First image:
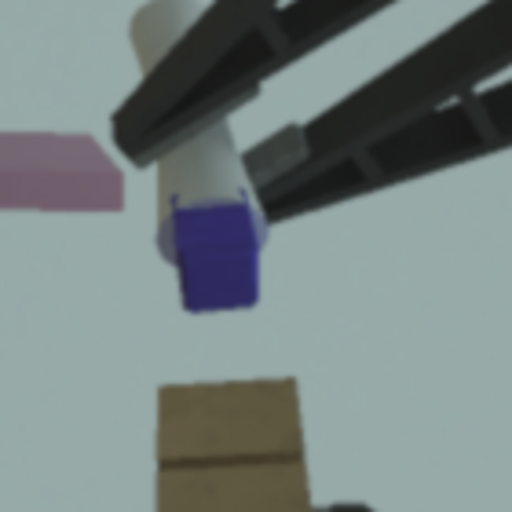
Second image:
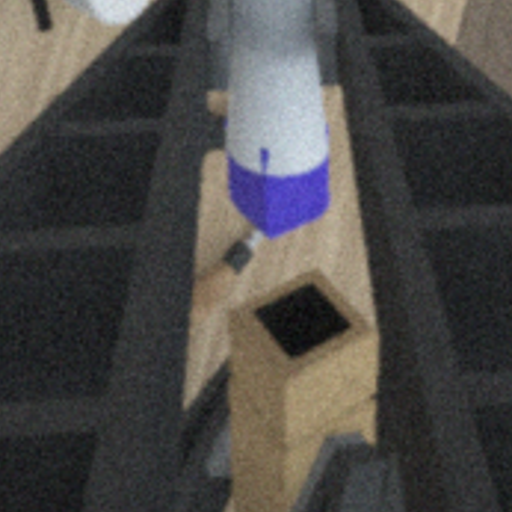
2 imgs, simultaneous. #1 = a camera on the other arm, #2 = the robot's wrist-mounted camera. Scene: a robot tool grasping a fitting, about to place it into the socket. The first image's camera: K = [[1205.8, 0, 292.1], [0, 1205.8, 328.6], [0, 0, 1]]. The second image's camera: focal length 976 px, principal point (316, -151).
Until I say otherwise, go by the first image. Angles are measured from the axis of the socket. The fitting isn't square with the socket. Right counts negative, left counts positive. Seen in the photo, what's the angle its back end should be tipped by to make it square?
-5°

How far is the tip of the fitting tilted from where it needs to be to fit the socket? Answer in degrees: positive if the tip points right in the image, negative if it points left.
+5°

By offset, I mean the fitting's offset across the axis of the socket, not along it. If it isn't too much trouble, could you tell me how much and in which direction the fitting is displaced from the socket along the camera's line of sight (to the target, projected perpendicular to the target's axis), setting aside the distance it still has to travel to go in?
3.5 mm toward the camera
